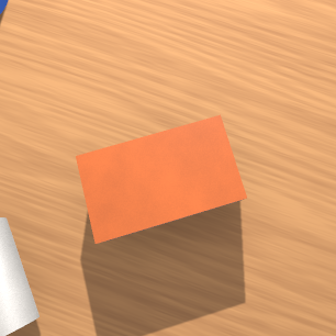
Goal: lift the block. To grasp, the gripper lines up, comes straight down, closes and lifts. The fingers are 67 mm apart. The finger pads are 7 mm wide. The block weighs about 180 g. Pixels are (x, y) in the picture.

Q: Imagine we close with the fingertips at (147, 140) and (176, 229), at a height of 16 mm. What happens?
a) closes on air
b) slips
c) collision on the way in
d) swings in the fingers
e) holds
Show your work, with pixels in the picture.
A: Way in: clear.
The fingers overlap it by 19 mm from their tips.
Width at the pads: 57 mm
Once gripped, the pads press on it head-on.
Weight: about 180 g
Center of mass: (163, 180), 3 mm horizontally from the middle of where it's gripped
The pads can hold that.
Answer: e
